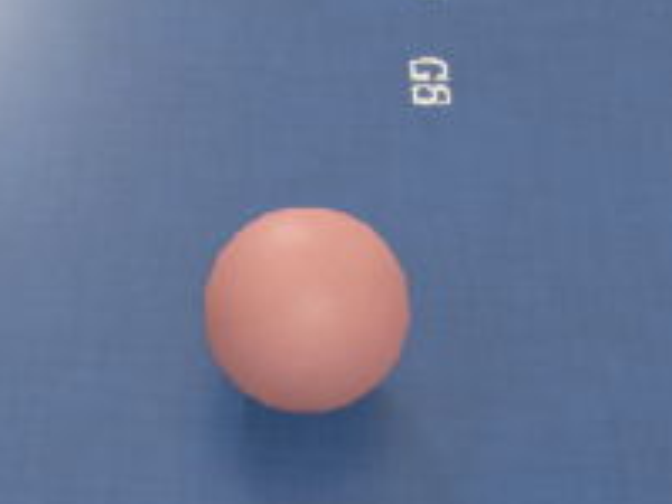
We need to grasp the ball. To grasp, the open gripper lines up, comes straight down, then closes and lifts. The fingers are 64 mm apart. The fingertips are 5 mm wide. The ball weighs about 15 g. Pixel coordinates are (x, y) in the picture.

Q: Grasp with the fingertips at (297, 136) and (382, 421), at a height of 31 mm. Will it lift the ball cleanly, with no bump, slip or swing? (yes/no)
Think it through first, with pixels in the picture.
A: Way in: clear.
The fingers overlap it by 6 mm from their tips.
They meet a corner or a slope.
That's too steep for friction to hold.
Answer: no
